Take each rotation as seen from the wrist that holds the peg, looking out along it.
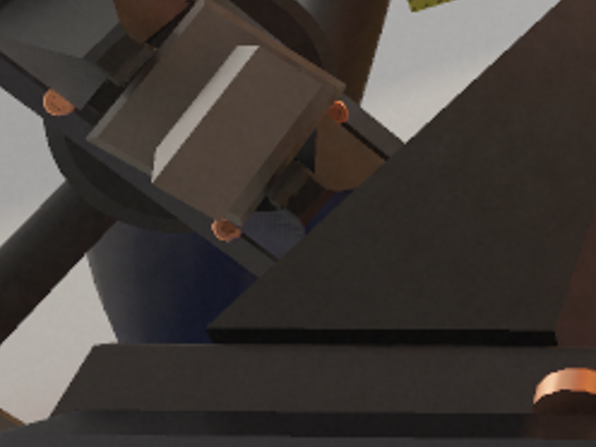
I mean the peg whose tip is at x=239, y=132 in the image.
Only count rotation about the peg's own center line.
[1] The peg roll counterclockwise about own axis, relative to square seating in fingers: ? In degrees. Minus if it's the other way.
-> -6.9
